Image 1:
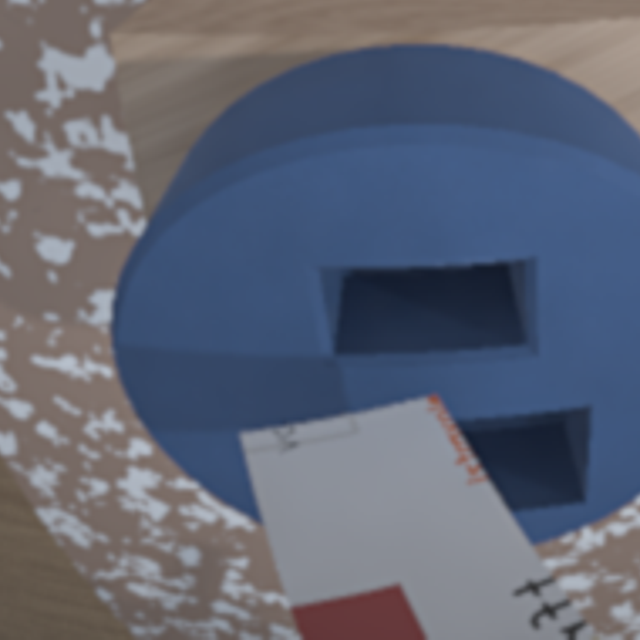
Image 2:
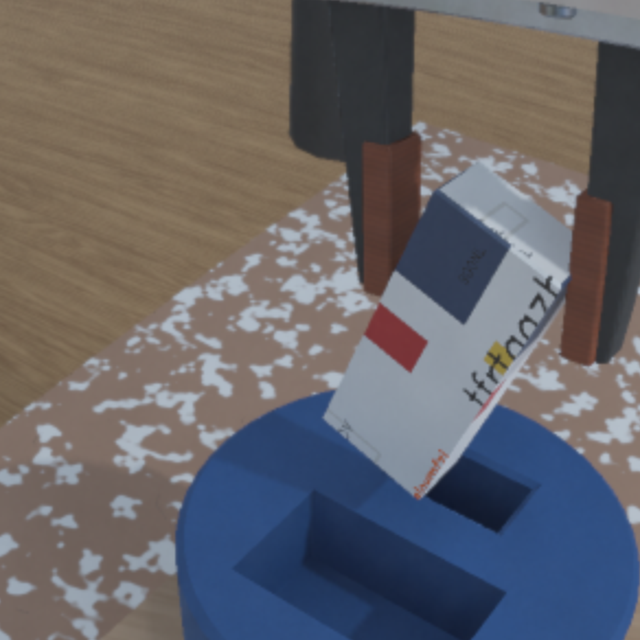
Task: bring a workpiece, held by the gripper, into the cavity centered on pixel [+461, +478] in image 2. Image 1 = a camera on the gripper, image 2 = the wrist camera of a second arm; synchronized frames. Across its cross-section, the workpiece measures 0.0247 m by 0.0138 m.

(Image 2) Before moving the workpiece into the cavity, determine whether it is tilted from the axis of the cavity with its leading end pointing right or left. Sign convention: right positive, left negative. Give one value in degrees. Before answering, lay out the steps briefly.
Leading end at [389, 441]
50 mm back along its center line: [490, 269]
If it were straight, that would be at [412, 221]
The difference has a component of 83.1 px right
At about 6.04 px/mm, that's 83.1 / 6.04 = 13.8 mm
Its rear end leans asin(13.8 / 50) = 16° that way, so its leading end points left
Answer: -16

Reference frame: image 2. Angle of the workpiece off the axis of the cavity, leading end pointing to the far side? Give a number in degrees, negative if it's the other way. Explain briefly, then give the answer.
If it were straight, the workpiece would be seen about 48° from end-on
It's seen about 40° from end-on
Its rear end leans 48 - 40 = 8° to the near side, so its leading end points to the far side
Answer: 8

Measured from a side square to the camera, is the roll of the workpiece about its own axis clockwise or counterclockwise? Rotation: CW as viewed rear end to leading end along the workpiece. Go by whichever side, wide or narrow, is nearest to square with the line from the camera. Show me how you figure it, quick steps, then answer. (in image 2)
Across its leading end, its midline runs from [345, 403] to [434, 479]
Square to the camera, that would run from [338, 411] to [440, 471]
So it's rolled about 13° clockwise
Answer: Clockwise

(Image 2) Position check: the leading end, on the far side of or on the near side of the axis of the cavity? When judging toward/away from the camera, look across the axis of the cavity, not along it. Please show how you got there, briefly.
Image 2: leading end at [389, 441], cavity at [461, 478]
Image 1: leading end at [345, 447], cavity at [426, 317]
Let g be the gap along the axis, d the offset away from image 2's camera, and s the offset to the right in image 2
s ≈ -15.6 mm
In image 2 it looks 4.7 mm out along the axis: 0.72 g + 0.69 d + 0.04 s = 4.7
In image 1 it looks 18.0 mm out along the axis: 0.64 g - 0.68 d - 0.36 s = 18.0
Solving: g = 13.1 mm, d = -5.9 mm
Answer: Near side

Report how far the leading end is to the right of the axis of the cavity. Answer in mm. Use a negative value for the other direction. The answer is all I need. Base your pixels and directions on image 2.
-15.6
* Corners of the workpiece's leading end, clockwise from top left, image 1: [244, 432], [431, 396], [435, 455], [262, 491]
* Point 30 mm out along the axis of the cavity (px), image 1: [436, 490]
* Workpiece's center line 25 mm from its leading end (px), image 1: [413, 599]
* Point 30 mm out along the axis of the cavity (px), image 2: [481, 367]
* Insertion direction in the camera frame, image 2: [-0.04, 0.76, 0.64]
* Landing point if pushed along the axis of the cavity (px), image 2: [384, 487]
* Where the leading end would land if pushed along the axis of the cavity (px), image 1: [349, 381]
